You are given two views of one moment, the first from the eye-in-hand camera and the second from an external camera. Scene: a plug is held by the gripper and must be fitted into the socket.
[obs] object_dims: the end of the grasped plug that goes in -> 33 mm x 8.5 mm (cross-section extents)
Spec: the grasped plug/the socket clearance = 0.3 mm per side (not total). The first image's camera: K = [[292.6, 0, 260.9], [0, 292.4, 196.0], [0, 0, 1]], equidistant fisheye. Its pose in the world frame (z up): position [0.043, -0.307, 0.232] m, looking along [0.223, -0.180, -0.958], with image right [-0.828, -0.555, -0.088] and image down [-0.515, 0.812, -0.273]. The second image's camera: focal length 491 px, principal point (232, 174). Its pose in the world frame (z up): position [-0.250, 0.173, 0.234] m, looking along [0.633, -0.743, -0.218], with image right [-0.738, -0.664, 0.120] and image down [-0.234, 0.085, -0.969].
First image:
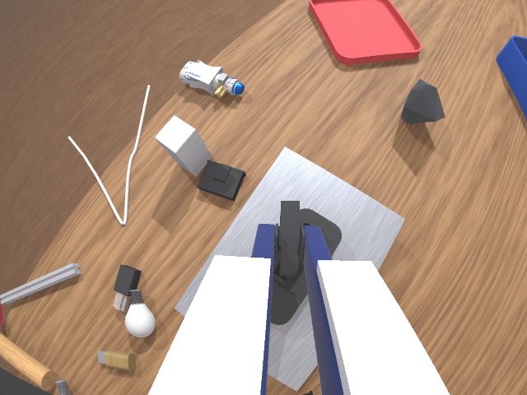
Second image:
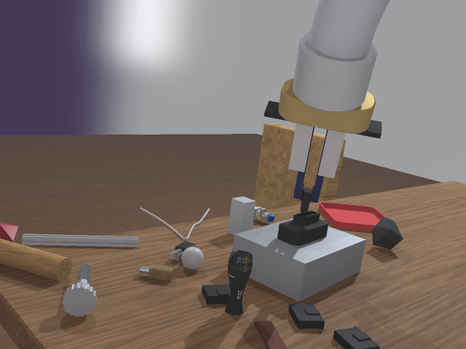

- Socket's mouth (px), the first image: (296, 251)
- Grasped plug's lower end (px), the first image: (287, 245)
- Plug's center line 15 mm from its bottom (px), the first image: (289, 240)
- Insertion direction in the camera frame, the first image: [0.09, 0.27, 0.96]
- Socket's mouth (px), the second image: (307, 213)
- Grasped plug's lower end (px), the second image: (303, 210)
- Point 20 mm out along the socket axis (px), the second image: (309, 198)
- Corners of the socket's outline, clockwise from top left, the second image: (296, 214), (311, 210), (317, 213), (302, 217)
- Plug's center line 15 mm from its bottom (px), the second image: (306, 198)
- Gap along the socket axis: 3.2 mm
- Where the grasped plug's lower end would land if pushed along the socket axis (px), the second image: (303, 212)
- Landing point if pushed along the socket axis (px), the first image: (287, 246)
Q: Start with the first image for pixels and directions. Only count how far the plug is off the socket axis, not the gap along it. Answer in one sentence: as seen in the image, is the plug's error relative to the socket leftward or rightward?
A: Its error is leftward.
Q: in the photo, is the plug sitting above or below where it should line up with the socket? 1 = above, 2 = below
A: 1
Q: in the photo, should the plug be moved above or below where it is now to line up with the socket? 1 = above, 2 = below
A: 2
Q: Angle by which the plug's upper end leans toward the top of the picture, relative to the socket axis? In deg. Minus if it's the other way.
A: 4
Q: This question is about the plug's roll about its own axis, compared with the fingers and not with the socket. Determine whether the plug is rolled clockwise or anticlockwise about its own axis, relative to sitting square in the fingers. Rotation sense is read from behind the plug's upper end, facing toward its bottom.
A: Anticlockwise
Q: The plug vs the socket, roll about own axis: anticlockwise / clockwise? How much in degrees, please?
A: 33° anticlockwise
